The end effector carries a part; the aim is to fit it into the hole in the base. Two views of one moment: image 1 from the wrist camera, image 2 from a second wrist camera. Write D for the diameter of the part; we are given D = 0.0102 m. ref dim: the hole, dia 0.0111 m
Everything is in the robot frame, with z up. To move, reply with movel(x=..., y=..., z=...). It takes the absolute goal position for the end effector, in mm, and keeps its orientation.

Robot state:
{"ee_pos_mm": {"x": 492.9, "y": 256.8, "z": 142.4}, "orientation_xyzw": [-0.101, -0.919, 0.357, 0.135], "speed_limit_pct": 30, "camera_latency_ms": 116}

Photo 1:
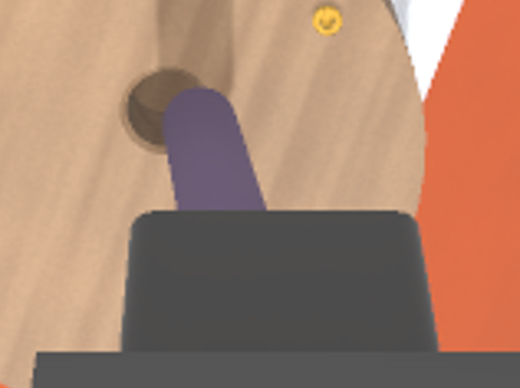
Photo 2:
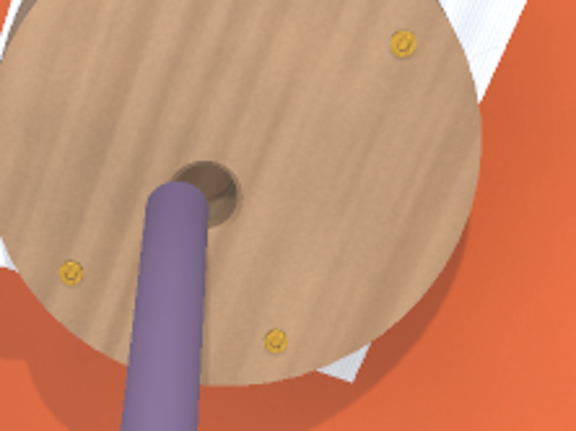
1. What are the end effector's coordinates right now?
{"x": 492.9, "y": 256.8, "z": 142.4}
